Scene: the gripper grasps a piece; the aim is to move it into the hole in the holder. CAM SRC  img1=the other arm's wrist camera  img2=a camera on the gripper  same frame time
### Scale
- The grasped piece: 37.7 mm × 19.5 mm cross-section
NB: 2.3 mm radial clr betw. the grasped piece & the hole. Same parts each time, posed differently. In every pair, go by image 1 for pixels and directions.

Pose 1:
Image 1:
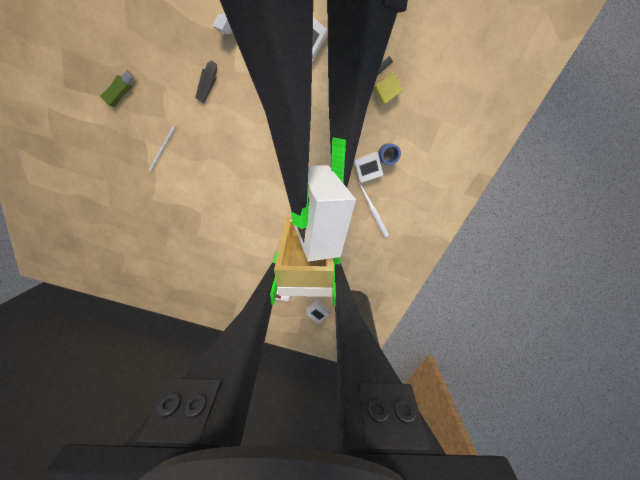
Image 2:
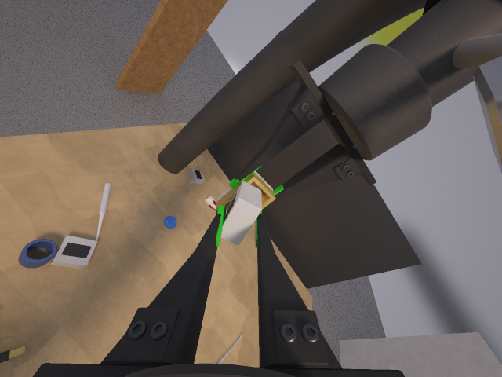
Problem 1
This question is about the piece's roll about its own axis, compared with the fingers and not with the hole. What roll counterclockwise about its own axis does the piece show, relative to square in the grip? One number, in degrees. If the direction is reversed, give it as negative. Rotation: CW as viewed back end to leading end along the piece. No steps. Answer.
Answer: -28

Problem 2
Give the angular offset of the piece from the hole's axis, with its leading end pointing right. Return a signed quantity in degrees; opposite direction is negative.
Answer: -8
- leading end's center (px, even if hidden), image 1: x=314, y=238
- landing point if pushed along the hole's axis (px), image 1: x=314, y=240
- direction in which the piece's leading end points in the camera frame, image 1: [-0.14, 0.76, 0.64]
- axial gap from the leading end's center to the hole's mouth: 2.1 mm

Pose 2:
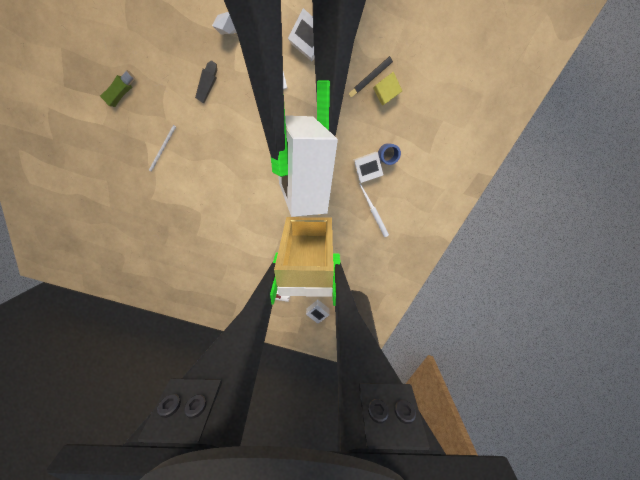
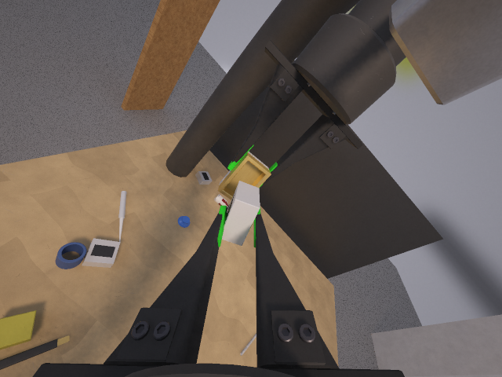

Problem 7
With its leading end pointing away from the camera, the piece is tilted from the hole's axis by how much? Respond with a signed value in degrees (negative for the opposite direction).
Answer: 0

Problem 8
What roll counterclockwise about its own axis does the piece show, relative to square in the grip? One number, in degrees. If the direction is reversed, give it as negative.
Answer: -21

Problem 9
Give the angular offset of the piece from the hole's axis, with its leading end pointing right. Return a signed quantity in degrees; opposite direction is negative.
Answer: -5
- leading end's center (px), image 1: x=301, y=197
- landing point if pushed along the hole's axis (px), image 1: x=303, y=232
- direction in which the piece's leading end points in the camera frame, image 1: [-0.10, 0.77, 0.63]
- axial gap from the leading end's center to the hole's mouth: 25.8 mm

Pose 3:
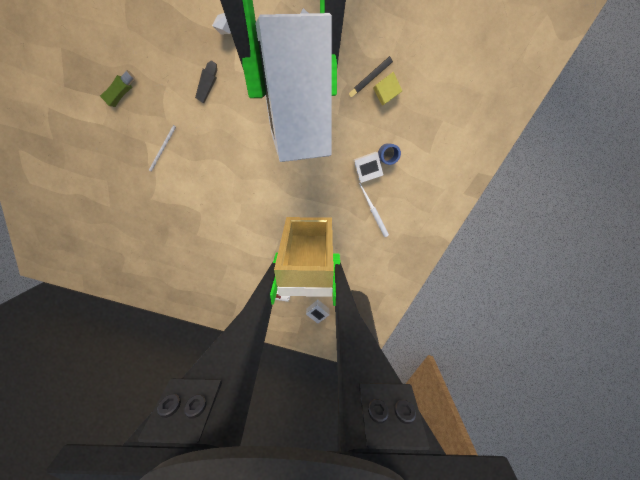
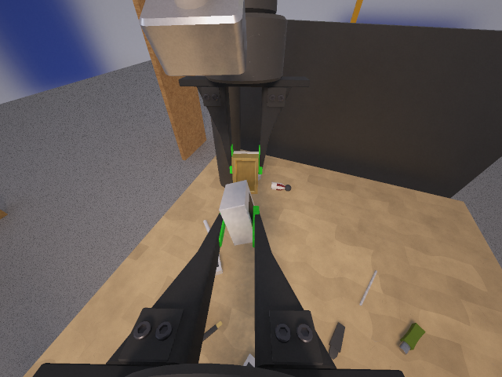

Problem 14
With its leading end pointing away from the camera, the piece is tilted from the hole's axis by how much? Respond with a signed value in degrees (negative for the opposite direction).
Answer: 0

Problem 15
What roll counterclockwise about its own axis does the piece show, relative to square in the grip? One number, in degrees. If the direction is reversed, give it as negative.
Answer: 15

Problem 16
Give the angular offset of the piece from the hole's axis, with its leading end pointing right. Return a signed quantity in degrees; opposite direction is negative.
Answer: 2
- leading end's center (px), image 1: x=297, y=143
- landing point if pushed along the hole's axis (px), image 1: x=303, y=248
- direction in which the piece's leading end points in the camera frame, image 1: [0.03, 0.76, 0.65]
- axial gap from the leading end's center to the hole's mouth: 61.3 mm

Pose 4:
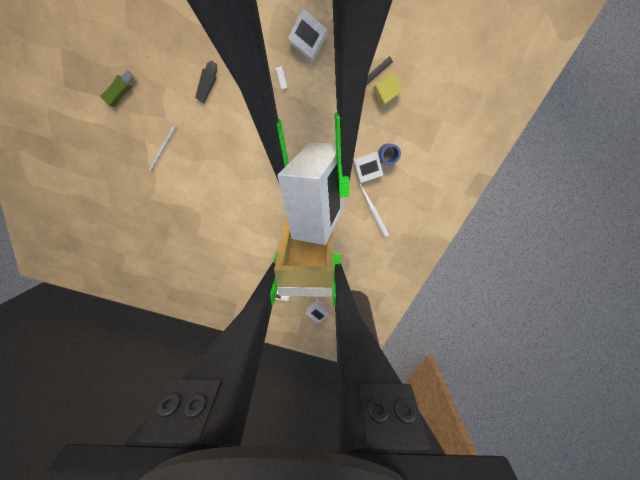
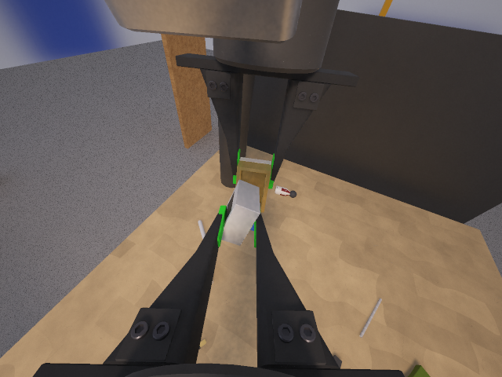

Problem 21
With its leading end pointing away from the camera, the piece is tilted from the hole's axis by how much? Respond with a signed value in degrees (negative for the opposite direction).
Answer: 2

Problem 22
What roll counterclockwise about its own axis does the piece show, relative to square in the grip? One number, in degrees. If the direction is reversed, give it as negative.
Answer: -24

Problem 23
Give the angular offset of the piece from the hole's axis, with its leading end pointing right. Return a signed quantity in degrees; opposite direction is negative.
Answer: 5
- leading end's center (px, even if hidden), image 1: x=320, y=221
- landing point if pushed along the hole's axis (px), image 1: x=320, y=239
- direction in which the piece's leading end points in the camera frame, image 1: [0.09, 0.73, 0.67]
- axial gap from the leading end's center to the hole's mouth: 13.8 mm

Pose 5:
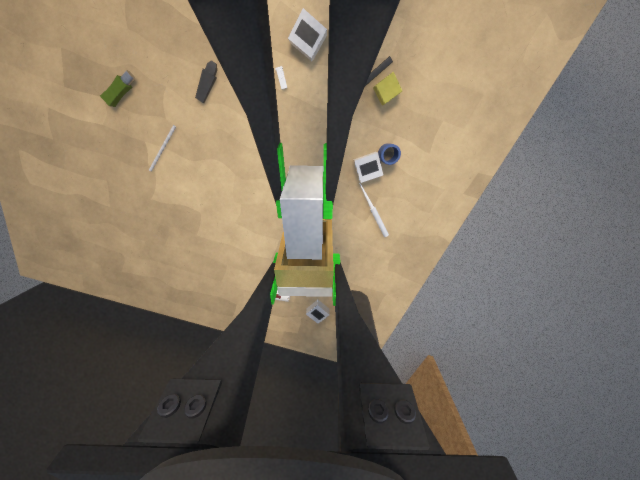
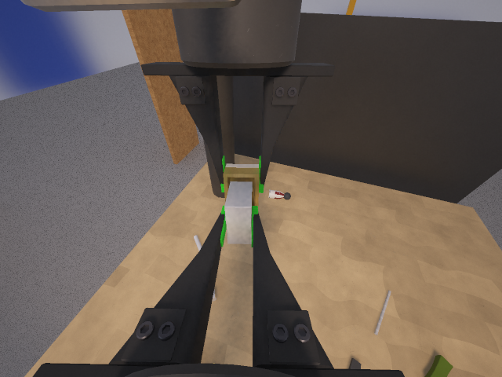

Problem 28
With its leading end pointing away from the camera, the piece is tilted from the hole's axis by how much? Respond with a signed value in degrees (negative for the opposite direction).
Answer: 0

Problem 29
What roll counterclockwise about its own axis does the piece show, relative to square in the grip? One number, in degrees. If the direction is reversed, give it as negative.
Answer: 0

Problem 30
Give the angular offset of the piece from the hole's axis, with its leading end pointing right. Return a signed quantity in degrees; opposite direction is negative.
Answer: 0
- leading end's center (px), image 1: x=306, y=238
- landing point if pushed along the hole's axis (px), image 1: x=306, y=240
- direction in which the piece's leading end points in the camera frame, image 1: [0.00, 0.77, 0.64]
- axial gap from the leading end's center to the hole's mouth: 1.7 mm

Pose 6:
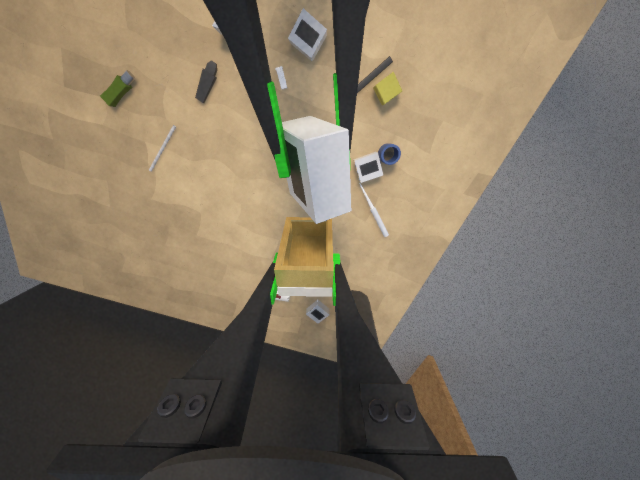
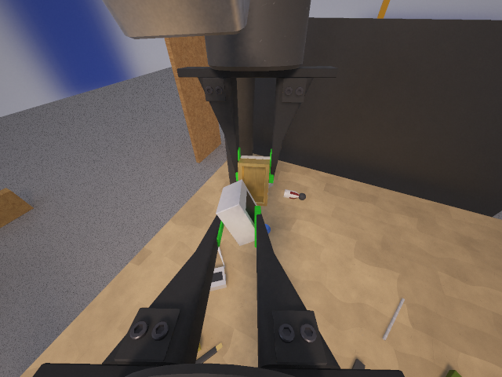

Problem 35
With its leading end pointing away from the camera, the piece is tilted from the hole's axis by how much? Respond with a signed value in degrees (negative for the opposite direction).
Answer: -1

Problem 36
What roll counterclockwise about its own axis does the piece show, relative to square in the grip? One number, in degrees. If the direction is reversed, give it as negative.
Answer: 27

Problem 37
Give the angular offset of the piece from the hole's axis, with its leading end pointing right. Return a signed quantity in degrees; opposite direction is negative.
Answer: 7
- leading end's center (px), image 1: x=318, y=202
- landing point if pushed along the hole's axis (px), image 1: x=318, y=240
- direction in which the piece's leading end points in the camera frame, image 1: [0.11, 0.77, 0.63]
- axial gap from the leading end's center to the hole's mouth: 27.6 mm
